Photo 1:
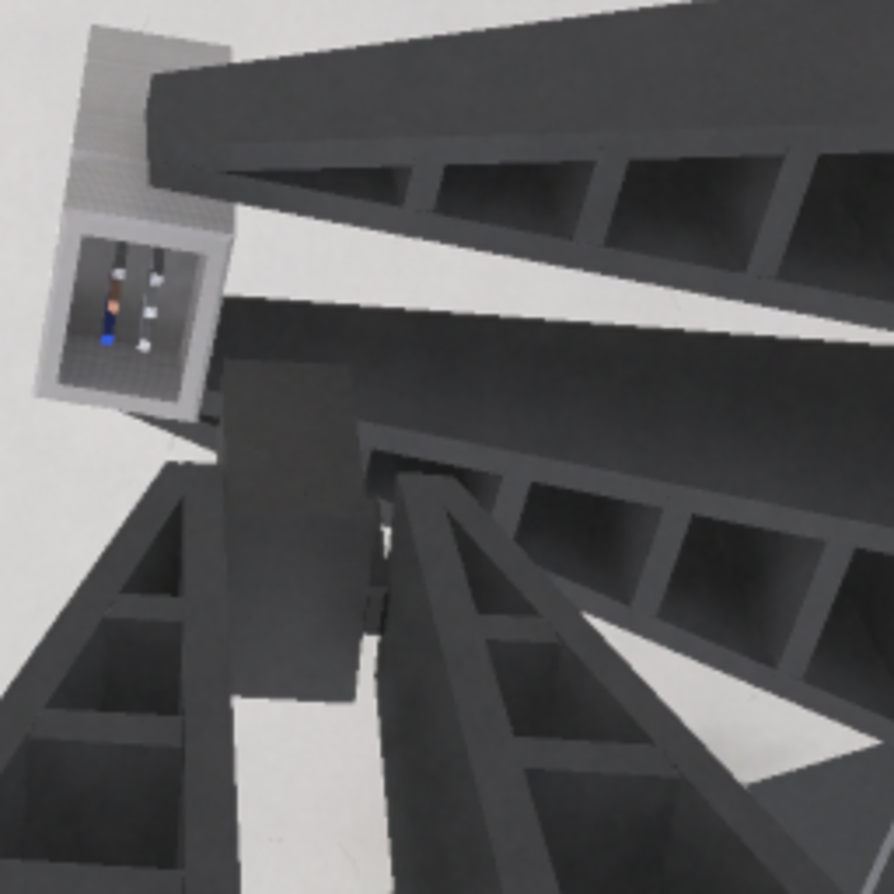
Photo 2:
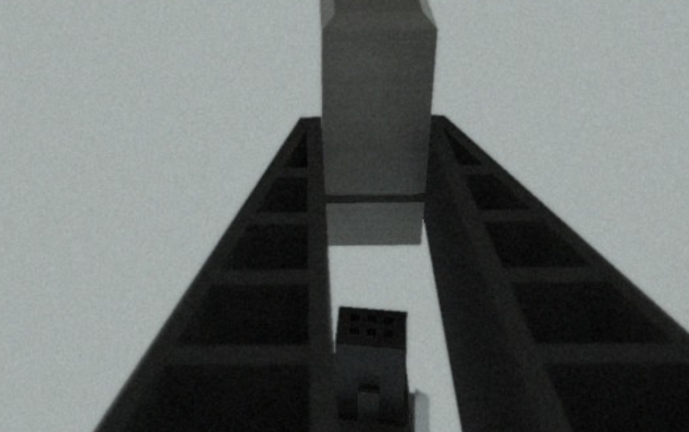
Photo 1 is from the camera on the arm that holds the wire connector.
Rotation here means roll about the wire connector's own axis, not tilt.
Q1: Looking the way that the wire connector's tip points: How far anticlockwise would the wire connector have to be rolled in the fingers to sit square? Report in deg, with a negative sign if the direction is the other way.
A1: 0
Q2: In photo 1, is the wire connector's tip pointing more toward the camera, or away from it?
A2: Away
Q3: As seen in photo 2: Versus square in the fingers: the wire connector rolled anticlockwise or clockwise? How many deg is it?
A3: 0 degrees
